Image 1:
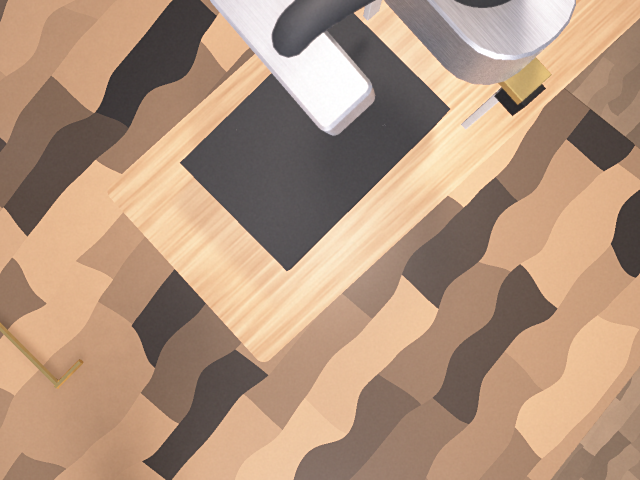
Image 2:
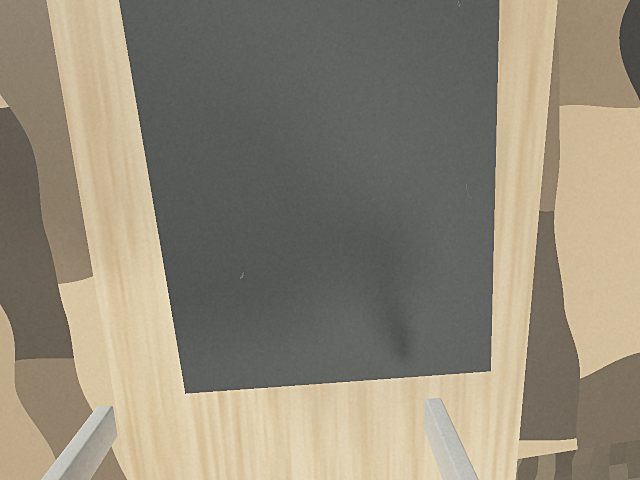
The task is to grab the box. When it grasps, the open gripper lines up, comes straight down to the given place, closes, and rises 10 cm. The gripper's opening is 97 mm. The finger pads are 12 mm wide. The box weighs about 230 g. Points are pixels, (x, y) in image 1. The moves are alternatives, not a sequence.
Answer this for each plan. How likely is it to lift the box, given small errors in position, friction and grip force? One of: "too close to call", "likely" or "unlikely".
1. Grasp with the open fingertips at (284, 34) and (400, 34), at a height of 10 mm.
unlikely
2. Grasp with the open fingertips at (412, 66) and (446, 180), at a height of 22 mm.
unlikely
